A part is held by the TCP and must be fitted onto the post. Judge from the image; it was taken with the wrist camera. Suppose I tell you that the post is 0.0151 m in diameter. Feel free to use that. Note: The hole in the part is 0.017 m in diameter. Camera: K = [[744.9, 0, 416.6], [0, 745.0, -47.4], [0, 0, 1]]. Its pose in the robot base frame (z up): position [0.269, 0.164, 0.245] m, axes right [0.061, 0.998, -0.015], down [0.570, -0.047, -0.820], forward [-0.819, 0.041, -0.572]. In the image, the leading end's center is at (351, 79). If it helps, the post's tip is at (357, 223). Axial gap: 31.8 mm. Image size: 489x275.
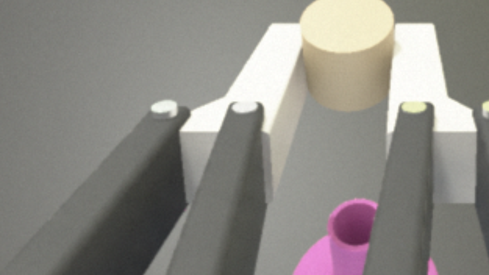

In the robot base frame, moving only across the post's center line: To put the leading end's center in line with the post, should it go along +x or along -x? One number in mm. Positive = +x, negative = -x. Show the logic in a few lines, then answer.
Move right ≈ -1.8 mm, along [-0.08, 1.00, 0.00]
Move to the far side ≈ -18.5 mm, along [-1.00, -0.08, 0.00]
x: -1.8 × -0.08 + -18.5 × -1.0 = 18.6 mm
Answer: 18.6
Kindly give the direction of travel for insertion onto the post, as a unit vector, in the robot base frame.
[0.00, 0.00, -1.00]
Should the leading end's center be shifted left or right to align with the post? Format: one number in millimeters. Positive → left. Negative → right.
1.8
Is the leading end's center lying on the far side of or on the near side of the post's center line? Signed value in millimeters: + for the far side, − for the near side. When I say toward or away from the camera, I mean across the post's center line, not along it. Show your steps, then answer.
Leading end at (351, 79), post at (357, 223)
Gap along the axis ≈ 31.8 mm
Pushed straight on, it lands at (358, 164)
Its miss has a component of 58.8 px to the far side
Scale that way ≈ 3.18 px/mm
Offset = 58.8 / 3.18 = 18.5 mm
Answer: 18.5
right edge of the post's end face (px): (387, 219)
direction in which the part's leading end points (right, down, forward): [0.00, 0.82, 0.57]
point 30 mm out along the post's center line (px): (349, 143)
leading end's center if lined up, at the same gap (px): (349, 137)
